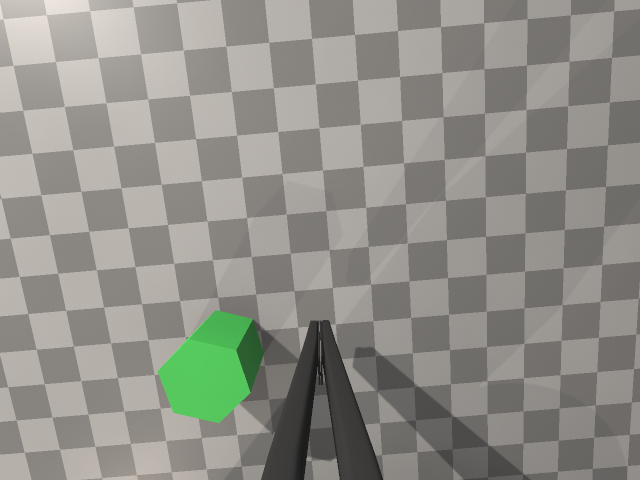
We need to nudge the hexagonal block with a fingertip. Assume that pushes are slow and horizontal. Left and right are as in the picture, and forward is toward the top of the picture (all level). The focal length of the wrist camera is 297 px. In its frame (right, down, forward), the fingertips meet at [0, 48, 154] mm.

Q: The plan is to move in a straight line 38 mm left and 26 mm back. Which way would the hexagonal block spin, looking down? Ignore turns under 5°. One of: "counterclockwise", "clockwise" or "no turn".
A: clockwise
